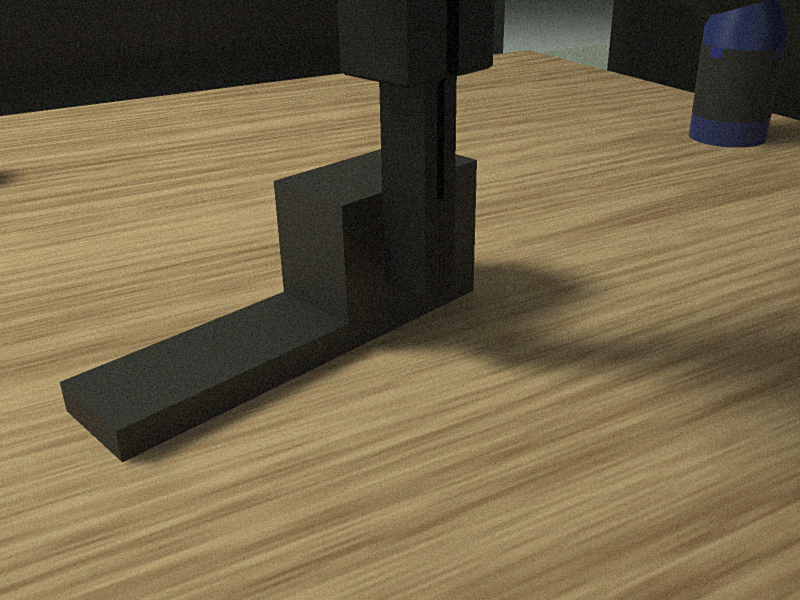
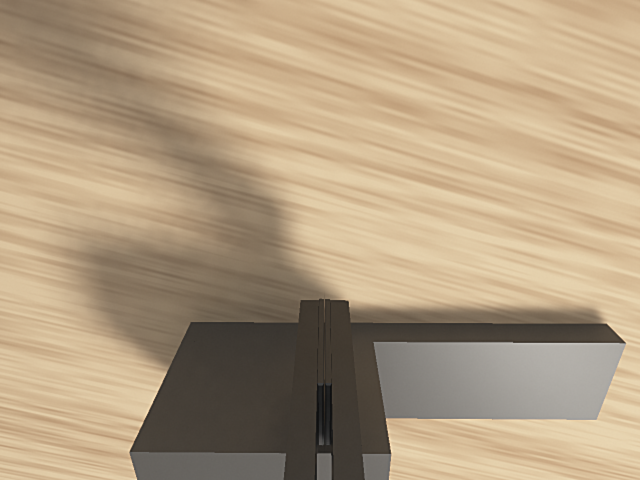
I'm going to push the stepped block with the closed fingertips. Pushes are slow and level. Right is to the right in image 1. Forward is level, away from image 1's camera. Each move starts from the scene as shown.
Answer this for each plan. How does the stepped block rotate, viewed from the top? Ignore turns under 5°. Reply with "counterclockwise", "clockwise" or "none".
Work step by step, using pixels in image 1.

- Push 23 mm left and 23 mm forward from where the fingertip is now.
Center of mass: [349, 263]
Path: [419, 286] to [354, 258]
The line of the push goes through the center of mass.
That leaves almost no lever to turn it.
Answer: none

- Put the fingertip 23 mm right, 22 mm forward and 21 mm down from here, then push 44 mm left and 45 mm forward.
Center of mass: [349, 263]
Path: [481, 310] to [365, 261]
Looking along the push, its line passes 32 mm right of the center of mass.
Pushing on the right turns it counterclockwise.
Answer: counterclockwise

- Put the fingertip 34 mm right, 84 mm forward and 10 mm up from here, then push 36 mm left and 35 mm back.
Center of mass: [349, 263]
Path: [496, 175] to [412, 206]
The line of the push goes through the center of mass.
That leaves almost no lever to turn it.
Answer: none

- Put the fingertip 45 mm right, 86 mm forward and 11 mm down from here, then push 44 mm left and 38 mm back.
Center of mass: [349, 263]
Path: [520, 220] to [418, 257]
The line of the push goes through the center of mass.
That leaves almost no lever to turn it.
Answer: none

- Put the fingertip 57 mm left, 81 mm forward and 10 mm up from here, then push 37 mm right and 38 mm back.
Center of mass: [349, 263]
Path: [277, 179] to [362, 210]
Looking along the push, its line passes 16 mm left of the center of mass.
Pushing on the left turns it clockwise.
Answer: clockwise

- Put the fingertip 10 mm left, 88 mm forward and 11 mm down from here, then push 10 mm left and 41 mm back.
Center of mass: [349, 263]
Path: [392, 219] to [366, 259]
Looking along the push, its line passes 1 mm left of the center of mass.
The fingertip meets that side 57° from head-on, so it slides along it, and the force ends up left of the center of mass.
That turns it clockwise.
Answer: clockwise

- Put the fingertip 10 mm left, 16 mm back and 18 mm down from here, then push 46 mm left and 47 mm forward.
Center of mass: [349, 263]
Path: [390, 357] to [270, 294]
Looking along the push, its line passes 18 mm left of the center of mass.
Pushing on the left turns it clockwise.
Answer: clockwise

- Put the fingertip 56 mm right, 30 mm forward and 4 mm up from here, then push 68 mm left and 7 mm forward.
Center of mass: [349, 263]
Path: [571, 237] to [384, 233]
Looking along the push, its line passes 12 mm right of the center of mass.
Pushing on the right turns it counterclockwise.
Answer: counterclockwise
